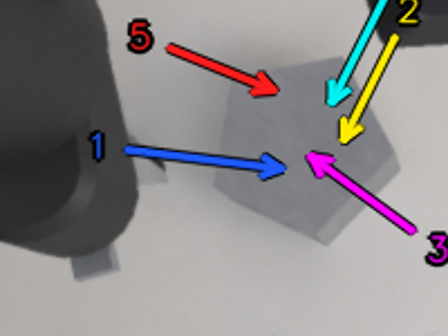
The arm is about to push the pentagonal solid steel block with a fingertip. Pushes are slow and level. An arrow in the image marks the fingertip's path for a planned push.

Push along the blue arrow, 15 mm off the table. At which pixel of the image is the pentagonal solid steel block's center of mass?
(306, 150)

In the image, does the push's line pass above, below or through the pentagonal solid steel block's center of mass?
Below it

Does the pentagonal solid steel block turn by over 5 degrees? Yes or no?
Yes
